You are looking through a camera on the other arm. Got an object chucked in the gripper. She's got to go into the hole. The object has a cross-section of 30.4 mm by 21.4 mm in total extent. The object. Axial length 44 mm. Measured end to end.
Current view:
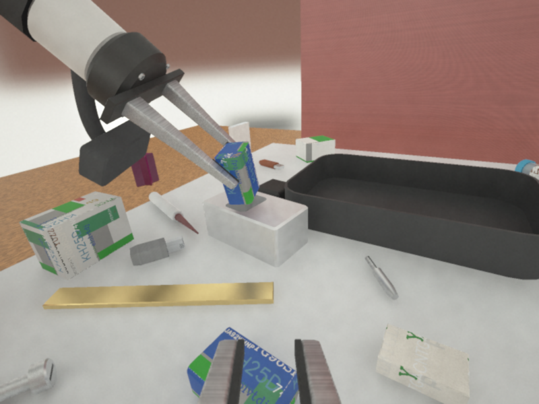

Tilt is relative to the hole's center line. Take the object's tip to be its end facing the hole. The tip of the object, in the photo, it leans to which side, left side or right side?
right
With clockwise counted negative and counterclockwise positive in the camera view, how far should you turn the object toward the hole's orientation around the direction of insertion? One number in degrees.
-25.0°
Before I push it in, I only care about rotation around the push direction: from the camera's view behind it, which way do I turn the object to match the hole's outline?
Clockwise
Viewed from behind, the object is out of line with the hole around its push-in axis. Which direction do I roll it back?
Clockwise
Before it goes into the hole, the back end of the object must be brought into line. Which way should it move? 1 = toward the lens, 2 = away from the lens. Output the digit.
2
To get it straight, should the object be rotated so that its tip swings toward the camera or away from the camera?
Toward the camera
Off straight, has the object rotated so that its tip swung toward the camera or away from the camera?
Away from the camera
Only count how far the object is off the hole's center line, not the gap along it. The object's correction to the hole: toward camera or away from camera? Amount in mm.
Away from camera, 5.3 mm.
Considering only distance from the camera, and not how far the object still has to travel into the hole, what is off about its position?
It is too close to the camera
